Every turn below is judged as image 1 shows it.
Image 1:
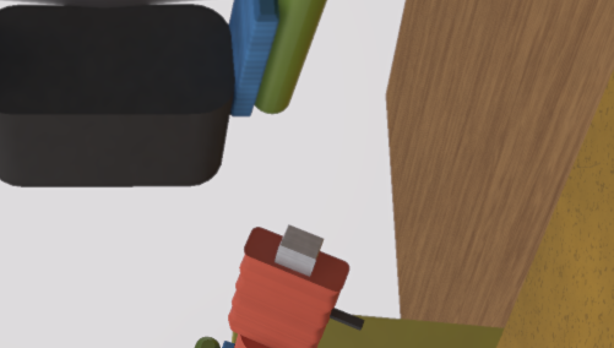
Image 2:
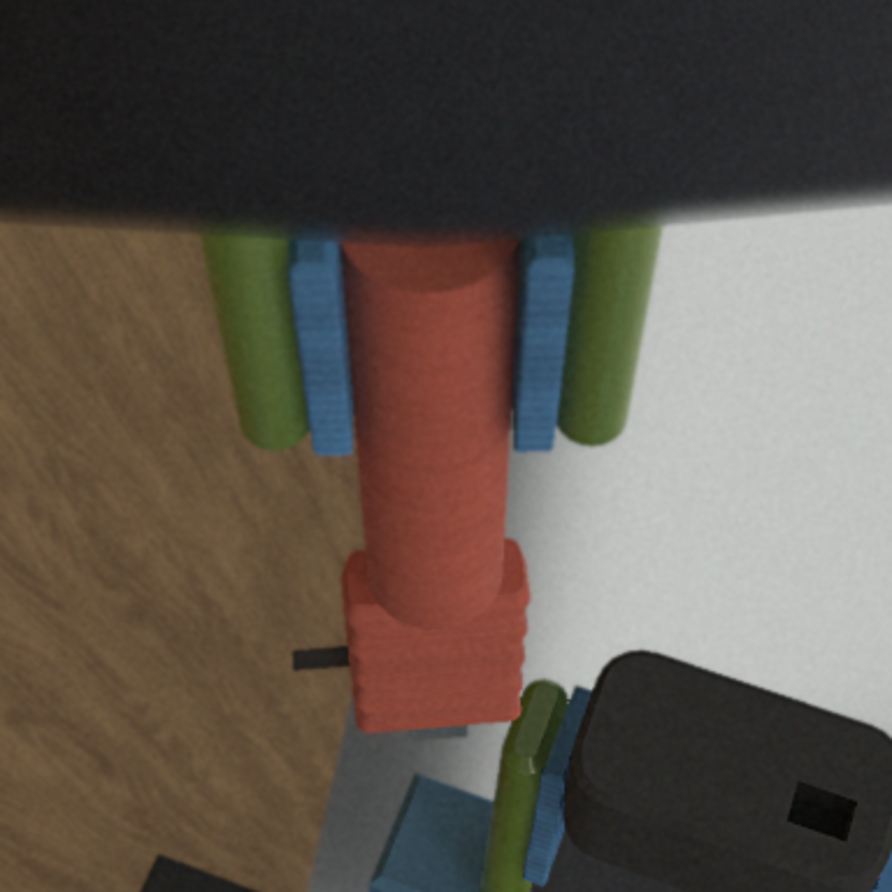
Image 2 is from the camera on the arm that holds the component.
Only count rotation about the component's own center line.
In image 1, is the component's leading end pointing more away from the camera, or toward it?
Toward
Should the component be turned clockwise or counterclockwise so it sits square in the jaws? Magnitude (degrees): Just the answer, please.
Counterclockwise, 4 deg
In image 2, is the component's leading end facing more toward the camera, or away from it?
Away
